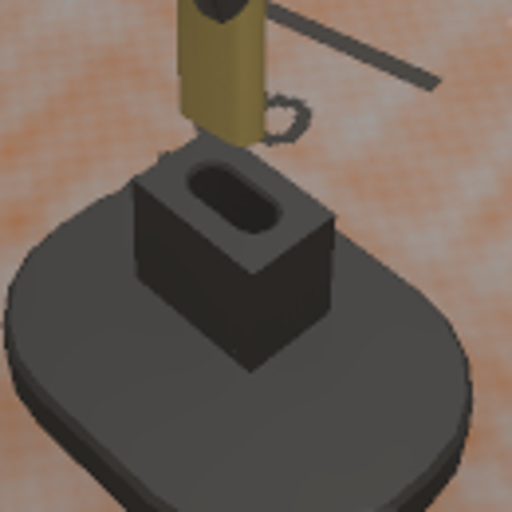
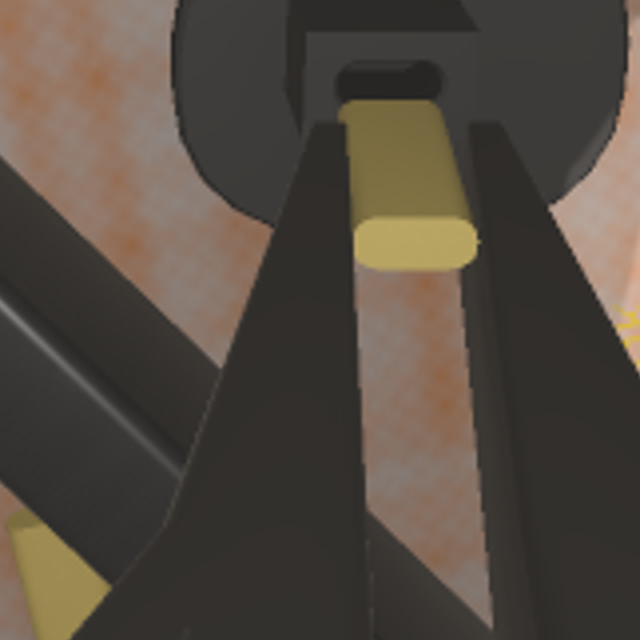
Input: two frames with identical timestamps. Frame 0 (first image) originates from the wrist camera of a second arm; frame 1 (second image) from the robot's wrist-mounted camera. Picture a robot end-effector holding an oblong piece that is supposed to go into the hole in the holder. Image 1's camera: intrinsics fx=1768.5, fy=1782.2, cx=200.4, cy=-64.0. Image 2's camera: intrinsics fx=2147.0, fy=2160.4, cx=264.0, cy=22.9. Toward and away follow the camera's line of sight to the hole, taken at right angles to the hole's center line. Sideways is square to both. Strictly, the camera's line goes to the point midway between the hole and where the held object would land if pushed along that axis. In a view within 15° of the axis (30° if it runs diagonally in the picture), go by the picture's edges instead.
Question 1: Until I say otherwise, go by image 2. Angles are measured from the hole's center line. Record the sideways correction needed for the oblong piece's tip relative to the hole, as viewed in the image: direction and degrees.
Left, 3.7°
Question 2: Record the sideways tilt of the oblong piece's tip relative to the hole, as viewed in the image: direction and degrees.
Right, 3.7°
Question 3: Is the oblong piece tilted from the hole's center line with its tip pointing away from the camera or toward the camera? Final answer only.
away
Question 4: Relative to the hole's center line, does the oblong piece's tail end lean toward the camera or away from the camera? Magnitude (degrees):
7.5° toward
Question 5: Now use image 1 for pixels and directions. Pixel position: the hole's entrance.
(233, 196)
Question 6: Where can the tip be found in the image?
(222, 120)
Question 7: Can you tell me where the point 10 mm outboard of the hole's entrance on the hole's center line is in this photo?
(234, 95)
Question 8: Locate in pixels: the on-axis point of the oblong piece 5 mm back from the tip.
(221, 61)
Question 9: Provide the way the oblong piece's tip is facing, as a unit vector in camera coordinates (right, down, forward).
[0.01, 0.87, 0.49]
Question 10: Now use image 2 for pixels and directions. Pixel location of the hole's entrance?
(390, 86)
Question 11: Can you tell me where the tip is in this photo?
(389, 121)
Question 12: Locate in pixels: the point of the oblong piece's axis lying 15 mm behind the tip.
(403, 186)
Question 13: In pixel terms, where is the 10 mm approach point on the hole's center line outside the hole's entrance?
(414, 136)
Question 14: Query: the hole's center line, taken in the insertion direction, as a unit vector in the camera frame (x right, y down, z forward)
[-0.11, -0.32, 0.94]
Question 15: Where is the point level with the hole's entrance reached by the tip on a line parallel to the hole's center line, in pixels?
(374, 87)
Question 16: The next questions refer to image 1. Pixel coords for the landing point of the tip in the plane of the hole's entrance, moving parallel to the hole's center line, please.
(221, 188)
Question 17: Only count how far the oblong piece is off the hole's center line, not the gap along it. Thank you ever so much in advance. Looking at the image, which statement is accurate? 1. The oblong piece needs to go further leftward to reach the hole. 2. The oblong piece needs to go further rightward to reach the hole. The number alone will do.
2
